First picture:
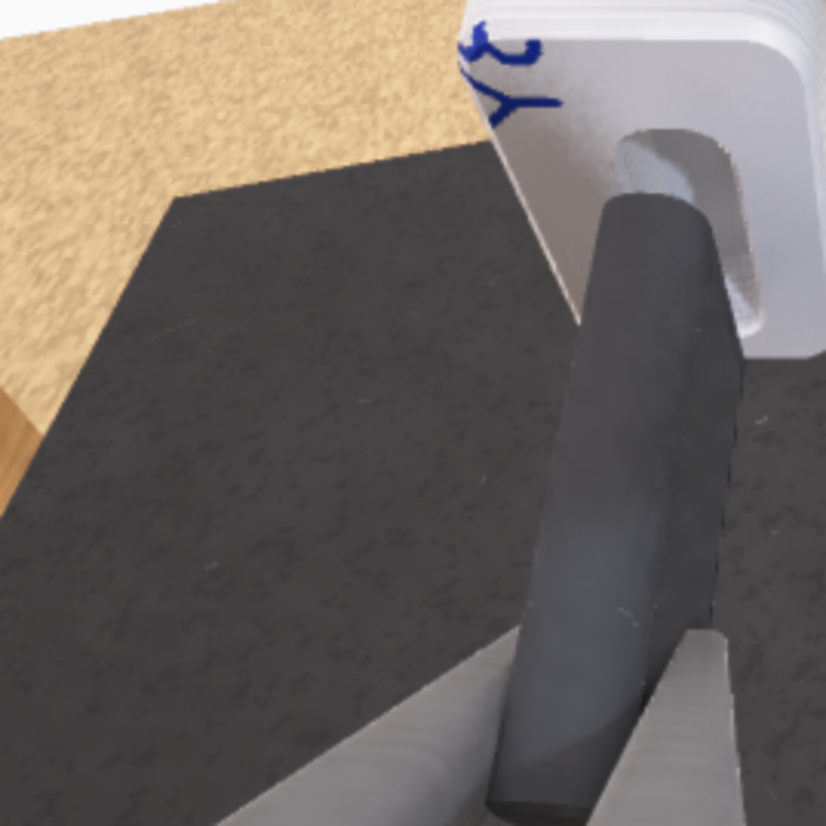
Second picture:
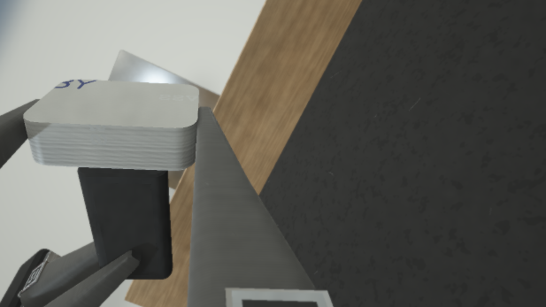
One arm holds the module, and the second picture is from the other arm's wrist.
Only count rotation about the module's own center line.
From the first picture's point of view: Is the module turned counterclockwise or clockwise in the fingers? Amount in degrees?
2° counterclockwise
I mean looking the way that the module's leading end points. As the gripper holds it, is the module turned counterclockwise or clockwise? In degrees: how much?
2° counterclockwise
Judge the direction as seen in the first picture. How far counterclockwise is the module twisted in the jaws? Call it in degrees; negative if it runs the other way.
2
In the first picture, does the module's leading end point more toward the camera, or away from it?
away
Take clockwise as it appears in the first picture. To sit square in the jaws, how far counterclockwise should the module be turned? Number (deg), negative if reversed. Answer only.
-2
